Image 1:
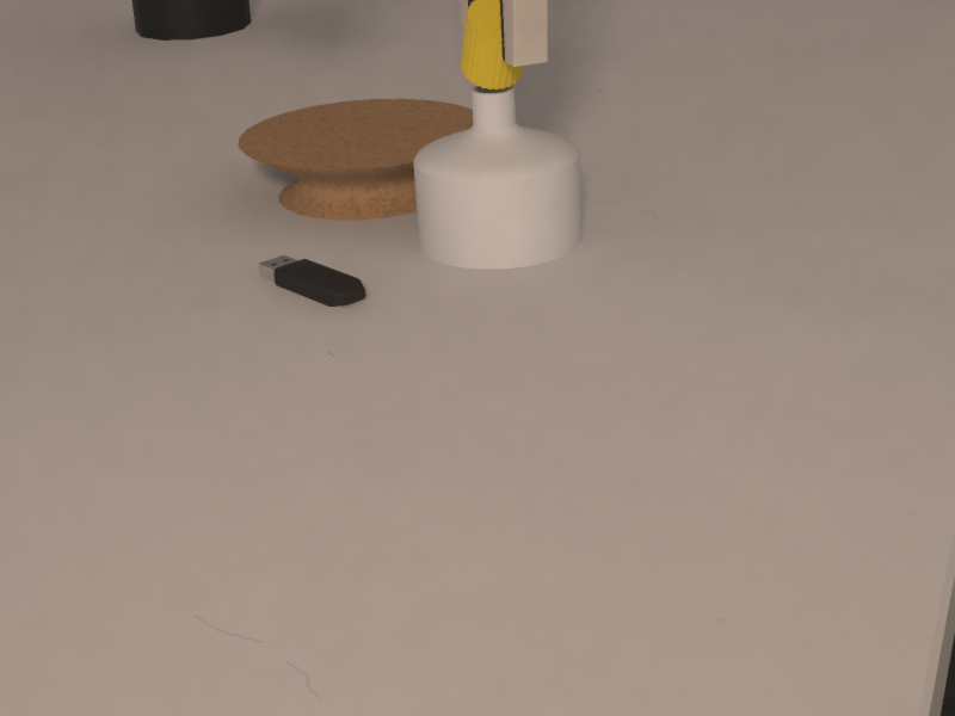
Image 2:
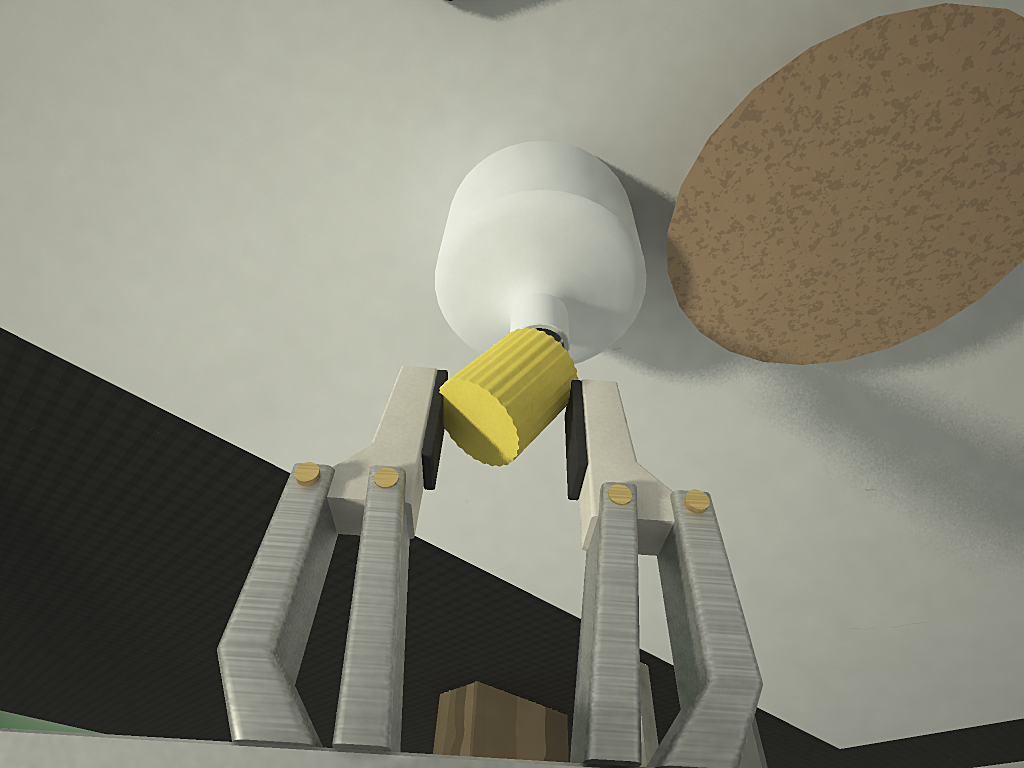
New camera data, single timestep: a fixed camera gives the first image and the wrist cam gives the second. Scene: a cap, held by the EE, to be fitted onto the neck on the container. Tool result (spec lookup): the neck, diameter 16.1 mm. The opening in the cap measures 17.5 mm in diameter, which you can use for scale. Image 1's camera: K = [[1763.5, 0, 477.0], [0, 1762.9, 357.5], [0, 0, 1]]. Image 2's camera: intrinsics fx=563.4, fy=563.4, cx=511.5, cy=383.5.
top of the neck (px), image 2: (539, 347)
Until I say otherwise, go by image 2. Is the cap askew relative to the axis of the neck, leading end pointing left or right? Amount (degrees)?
right, 32 degrees
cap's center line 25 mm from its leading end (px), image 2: (478, 422)
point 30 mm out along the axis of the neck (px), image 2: (539, 433)
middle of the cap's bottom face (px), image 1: (491, 66)
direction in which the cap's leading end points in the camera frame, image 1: [-0.10, 0.57, 0.82]
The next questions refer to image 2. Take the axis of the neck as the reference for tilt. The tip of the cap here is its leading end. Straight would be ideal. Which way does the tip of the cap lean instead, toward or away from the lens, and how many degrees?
Away from the lens, 7°
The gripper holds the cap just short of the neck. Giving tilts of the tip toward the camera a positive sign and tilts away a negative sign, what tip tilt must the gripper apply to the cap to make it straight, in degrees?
+7°
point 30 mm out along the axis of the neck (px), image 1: (488, 8)
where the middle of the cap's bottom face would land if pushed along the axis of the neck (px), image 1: (493, 88)
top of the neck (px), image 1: (492, 88)
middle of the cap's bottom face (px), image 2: (538, 369)
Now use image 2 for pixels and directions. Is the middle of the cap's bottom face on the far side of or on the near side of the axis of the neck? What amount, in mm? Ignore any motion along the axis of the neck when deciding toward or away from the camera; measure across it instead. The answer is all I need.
0.0 mm
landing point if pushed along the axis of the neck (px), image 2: (538, 347)
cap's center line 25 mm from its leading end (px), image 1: (499, 17)
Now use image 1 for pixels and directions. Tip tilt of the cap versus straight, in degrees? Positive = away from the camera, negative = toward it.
+32°
